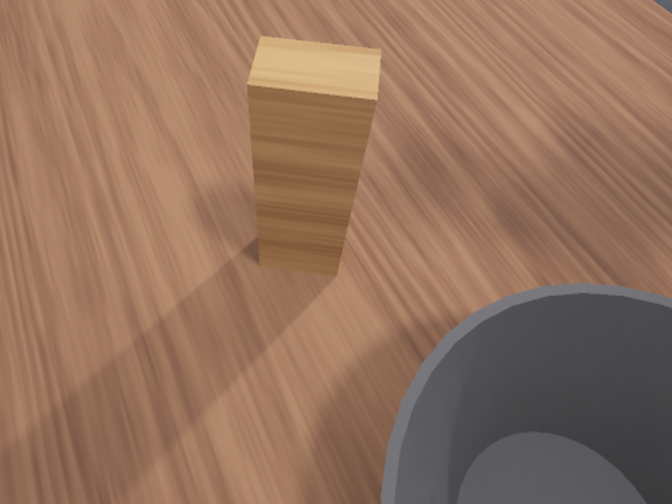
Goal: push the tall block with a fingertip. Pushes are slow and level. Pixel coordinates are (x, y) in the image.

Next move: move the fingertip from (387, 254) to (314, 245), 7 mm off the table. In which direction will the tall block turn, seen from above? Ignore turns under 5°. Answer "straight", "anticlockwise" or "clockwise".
straight

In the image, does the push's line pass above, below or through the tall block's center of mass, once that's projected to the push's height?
Through it

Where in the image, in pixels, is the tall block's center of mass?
(306, 182)

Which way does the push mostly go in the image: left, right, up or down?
left
